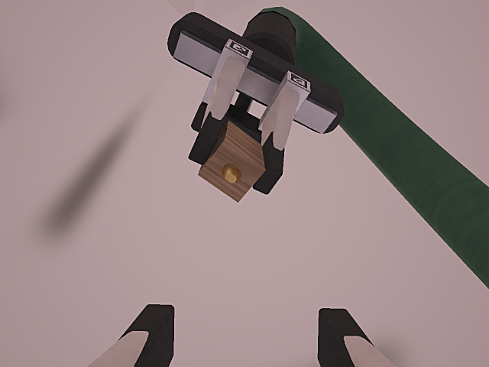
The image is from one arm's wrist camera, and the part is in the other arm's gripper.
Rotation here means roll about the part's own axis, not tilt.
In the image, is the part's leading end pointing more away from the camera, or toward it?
Toward

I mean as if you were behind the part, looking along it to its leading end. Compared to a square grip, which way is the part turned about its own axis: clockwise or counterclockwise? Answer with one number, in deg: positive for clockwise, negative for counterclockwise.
-11
